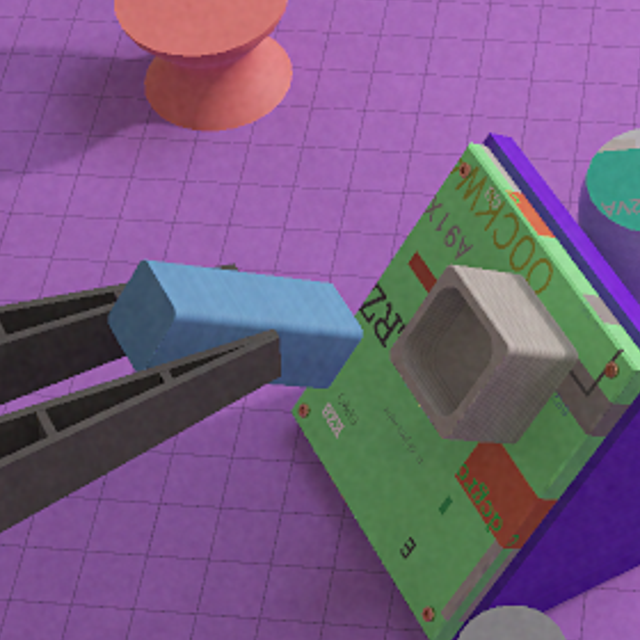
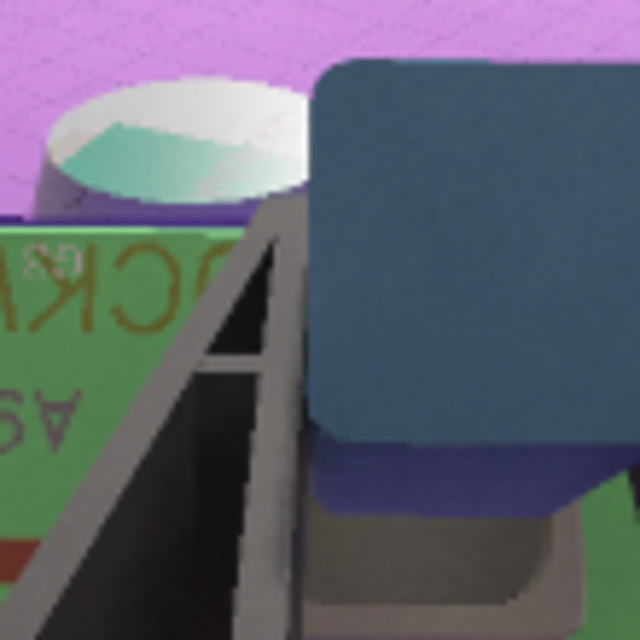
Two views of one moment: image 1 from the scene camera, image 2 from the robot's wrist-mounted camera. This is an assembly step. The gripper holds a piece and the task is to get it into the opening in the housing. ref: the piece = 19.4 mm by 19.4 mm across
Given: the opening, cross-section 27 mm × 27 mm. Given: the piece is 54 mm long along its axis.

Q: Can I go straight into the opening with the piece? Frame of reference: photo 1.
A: Yes. It's lined up and straight, so guide it straight in.
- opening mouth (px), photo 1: [446, 351]
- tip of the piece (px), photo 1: [327, 335]
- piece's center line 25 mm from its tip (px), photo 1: [245, 327]
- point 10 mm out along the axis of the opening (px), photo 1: [417, 348]
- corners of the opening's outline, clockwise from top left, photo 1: [449, 276], [499, 348], [443, 426], [396, 354]
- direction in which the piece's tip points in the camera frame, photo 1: [0.71, 0.07, 0.70]
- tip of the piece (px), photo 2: [440, 384]
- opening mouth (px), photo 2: [408, 456]
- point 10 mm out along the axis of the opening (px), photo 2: [412, 445]
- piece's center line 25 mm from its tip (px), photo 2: [462, 334]
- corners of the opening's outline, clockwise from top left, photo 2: [269, 312], [547, 314], [554, 606], [263, 604]
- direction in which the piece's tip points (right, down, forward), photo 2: [-0.02, 0.32, 0.95]
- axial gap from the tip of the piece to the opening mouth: 40.8 mm
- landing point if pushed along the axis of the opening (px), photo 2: [418, 441]
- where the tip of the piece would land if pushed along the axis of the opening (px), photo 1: [451, 349]
